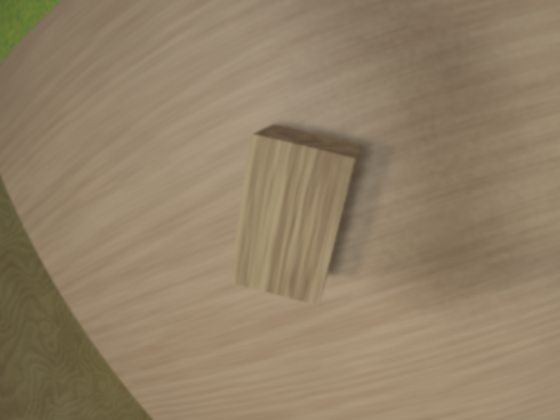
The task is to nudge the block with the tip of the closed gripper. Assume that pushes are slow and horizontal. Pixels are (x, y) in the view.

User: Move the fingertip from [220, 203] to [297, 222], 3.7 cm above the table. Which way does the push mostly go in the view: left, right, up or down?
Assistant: right

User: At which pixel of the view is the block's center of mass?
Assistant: [294, 213]

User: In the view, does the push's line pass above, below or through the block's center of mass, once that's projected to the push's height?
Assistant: Through it

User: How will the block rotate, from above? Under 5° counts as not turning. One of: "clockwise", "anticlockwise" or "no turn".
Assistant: no turn
